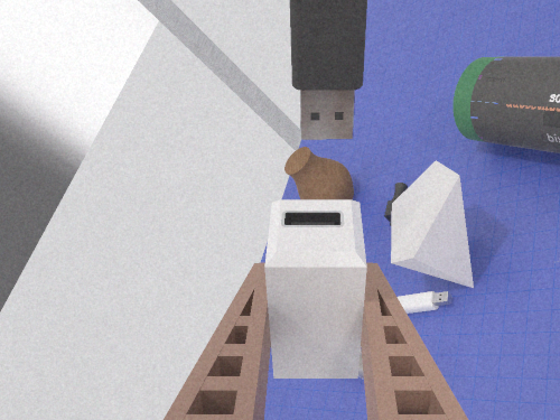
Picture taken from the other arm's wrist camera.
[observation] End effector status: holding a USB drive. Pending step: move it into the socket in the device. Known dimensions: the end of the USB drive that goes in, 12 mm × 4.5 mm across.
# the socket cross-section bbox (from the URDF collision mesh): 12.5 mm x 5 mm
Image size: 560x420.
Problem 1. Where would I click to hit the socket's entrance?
(312, 218)
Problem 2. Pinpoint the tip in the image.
(326, 135)
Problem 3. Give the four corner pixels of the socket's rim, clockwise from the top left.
(285, 212), (340, 212), (340, 225), (284, 225)
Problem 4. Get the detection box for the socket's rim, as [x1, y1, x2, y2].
[284, 212, 340, 225]
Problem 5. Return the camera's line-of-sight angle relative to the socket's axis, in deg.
55
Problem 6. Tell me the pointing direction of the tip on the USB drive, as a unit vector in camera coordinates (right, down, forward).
[0.00, 0.78, 0.63]
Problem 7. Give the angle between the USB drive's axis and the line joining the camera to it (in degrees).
65
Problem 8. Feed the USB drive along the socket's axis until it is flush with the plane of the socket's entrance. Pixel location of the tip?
(326, 180)
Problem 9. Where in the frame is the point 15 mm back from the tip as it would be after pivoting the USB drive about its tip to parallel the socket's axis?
(327, 71)
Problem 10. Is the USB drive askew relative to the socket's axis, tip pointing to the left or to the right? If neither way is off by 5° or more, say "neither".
neither
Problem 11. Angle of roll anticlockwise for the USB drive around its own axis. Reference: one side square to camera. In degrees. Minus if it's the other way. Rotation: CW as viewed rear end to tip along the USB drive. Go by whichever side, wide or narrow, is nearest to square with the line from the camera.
2
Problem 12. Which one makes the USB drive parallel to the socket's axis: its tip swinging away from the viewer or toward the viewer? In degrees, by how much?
2° away
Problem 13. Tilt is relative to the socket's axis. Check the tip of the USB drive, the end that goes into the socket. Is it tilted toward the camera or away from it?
Toward the camera
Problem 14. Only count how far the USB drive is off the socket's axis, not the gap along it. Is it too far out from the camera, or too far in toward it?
Too far out from the camera, 16.1 mm.
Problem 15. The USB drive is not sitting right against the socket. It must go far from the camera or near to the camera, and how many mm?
Near to the camera, by 16.1 mm.
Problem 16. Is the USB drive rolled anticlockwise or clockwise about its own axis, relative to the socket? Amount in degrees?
1° anticlockwise
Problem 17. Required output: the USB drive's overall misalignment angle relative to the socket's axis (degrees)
2
